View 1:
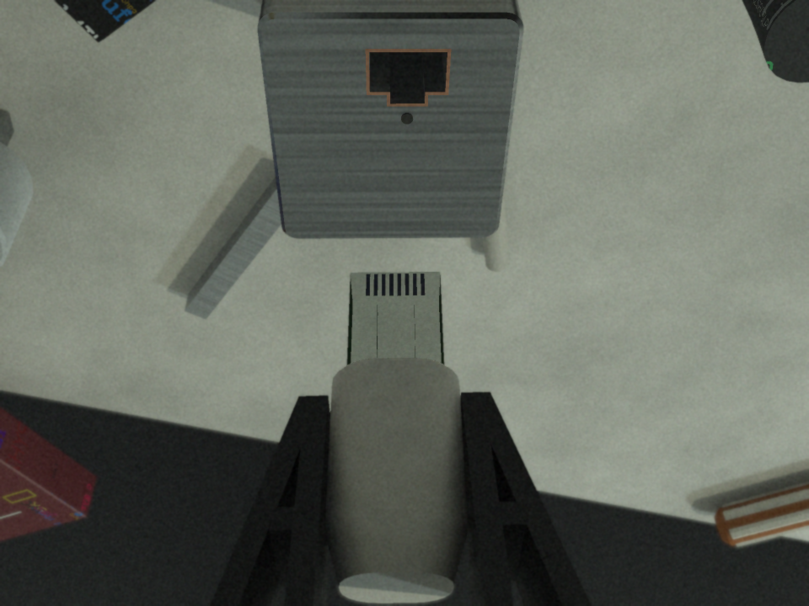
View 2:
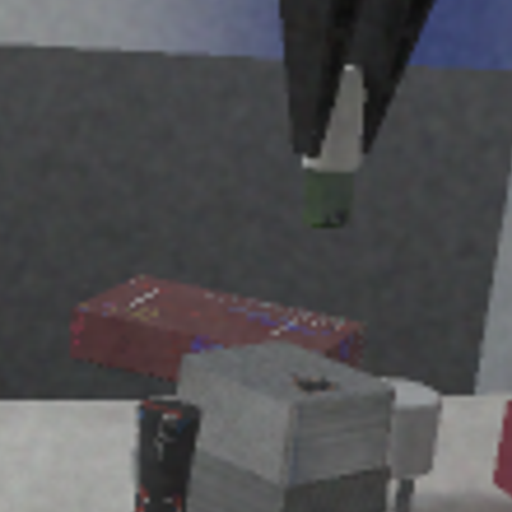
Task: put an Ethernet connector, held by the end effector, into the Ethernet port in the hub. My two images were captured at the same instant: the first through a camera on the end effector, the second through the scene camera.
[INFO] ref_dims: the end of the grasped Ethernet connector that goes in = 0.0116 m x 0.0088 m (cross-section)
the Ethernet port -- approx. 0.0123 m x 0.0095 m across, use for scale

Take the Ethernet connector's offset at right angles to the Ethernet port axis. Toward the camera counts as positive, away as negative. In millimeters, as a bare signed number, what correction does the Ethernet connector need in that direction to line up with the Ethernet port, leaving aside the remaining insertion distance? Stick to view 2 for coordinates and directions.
6.2

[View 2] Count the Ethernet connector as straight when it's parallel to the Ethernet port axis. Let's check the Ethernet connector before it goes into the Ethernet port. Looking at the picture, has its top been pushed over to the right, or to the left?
Left

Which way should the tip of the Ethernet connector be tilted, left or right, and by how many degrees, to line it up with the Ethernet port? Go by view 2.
Left, 4 degrees

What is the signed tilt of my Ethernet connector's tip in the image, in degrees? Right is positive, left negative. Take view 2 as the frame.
4°

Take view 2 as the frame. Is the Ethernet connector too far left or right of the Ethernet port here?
left

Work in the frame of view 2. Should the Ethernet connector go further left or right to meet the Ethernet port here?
right

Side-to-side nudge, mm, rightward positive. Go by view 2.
3.0 mm

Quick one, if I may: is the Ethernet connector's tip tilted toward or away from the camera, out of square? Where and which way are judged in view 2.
Toward
